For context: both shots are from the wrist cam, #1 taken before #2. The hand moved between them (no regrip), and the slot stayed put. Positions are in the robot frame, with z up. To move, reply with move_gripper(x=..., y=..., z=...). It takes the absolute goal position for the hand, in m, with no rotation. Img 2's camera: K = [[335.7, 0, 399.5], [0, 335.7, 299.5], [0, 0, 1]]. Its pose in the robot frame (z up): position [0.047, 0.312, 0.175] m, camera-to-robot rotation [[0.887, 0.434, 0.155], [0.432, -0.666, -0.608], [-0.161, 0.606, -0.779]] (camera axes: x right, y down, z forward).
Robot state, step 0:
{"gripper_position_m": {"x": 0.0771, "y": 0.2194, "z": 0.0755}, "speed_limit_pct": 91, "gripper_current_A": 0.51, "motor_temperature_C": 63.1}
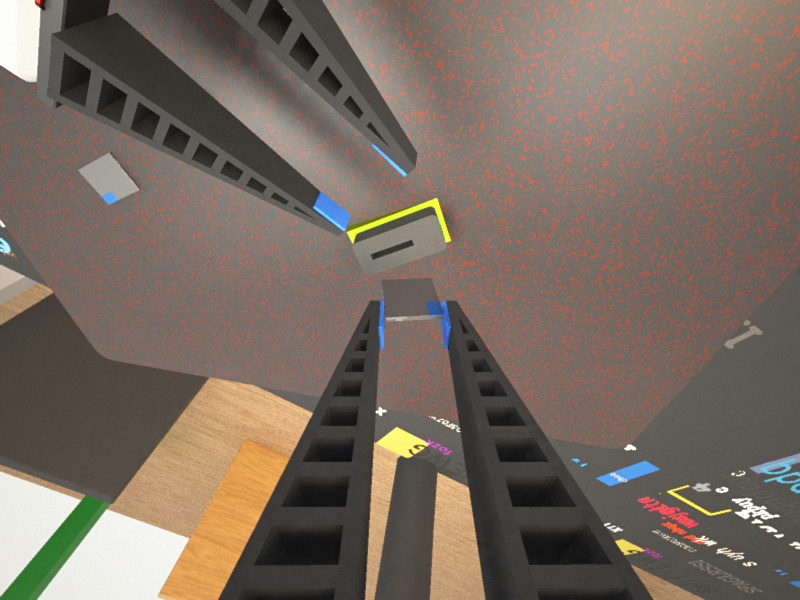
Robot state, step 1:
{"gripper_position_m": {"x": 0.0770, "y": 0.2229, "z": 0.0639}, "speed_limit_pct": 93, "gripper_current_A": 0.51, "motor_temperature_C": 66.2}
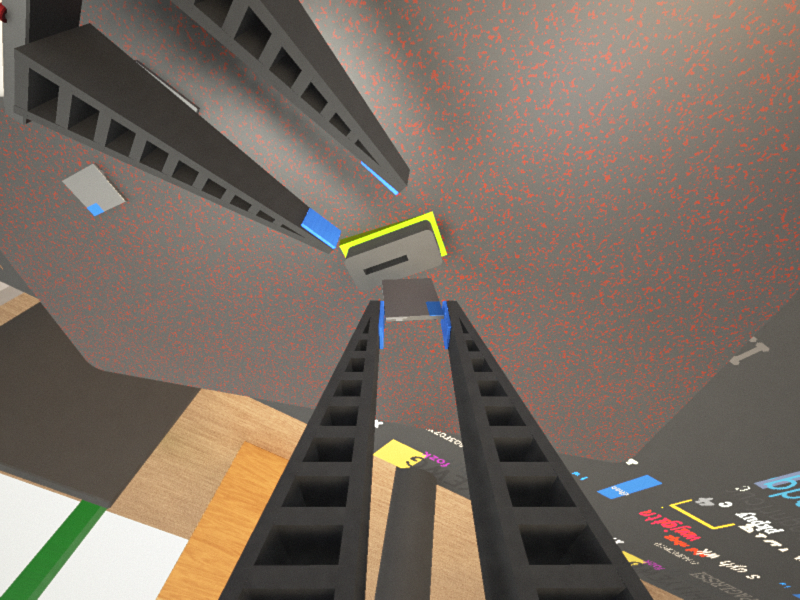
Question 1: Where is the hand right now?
{"x": 0.0770, "y": 0.2229, "z": 0.0639}

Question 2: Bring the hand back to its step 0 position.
move_gripper(x=0.0771, y=0.2194, z=0.0755)

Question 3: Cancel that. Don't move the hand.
move_gripper(x=0.0770, y=0.2229, z=0.0639)
